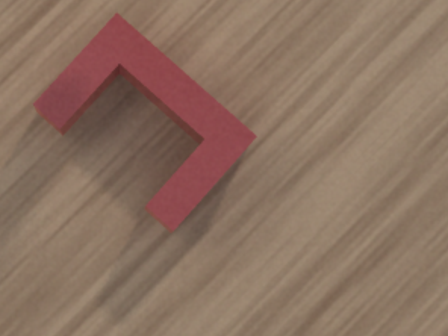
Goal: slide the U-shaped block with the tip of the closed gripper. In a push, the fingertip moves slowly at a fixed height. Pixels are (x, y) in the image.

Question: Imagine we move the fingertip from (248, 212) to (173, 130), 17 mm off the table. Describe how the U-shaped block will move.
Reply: It slides along with almost no turn.
